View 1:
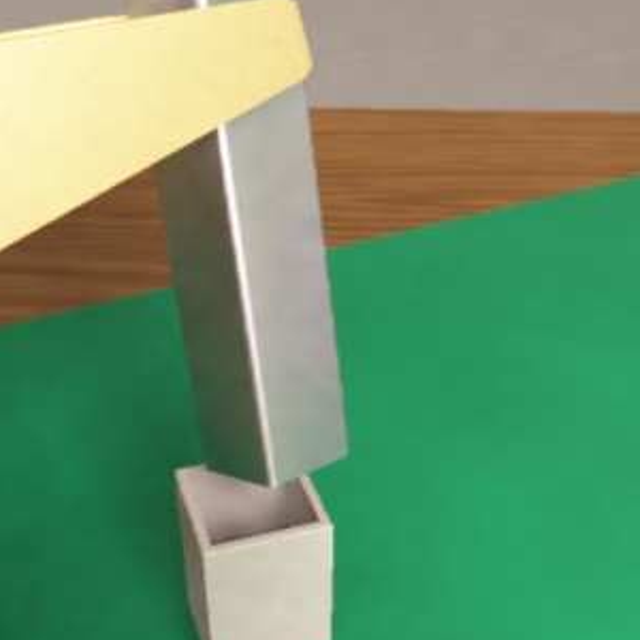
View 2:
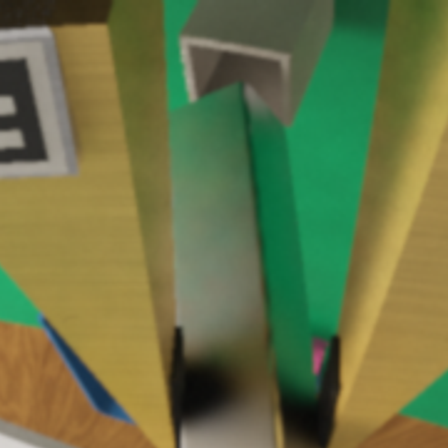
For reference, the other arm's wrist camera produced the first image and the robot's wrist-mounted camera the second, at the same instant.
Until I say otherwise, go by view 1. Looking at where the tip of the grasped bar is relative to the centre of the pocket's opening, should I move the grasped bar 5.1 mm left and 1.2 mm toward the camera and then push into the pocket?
Not yet. Tilt the grasped bar's back end 6° right and 22° toward the camera, pivoting on its tip. Twist it 27° clockwise, as seen from its back end. Then make that move, and slide it straight in.

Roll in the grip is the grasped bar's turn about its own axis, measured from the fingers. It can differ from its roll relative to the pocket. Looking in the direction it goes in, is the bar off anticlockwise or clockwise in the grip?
anticlockwise

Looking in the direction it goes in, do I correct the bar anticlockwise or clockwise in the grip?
clockwise
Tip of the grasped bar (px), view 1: [277, 460]
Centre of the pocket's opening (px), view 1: [251, 496]
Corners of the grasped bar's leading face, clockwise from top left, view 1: [202, 469], [281, 436], [353, 452], [272, 488]
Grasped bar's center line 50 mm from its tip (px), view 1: [237, 184]
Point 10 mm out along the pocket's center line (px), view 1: [249, 456]
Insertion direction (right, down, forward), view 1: [-0.01, 0.76, 0.65]
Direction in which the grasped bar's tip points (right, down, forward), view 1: [0.12, 0.93, 0.33]
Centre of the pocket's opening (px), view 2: [236, 82]
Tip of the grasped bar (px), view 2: [226, 121]
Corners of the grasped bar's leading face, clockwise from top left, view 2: [164, 114], [244, 79], [287, 129], [211, 158]
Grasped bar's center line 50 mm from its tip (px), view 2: [243, 311]
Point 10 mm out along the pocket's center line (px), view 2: [222, 113]
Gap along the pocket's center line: 7.7 mm
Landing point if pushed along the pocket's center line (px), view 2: [237, 97]
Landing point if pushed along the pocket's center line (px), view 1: [278, 491]
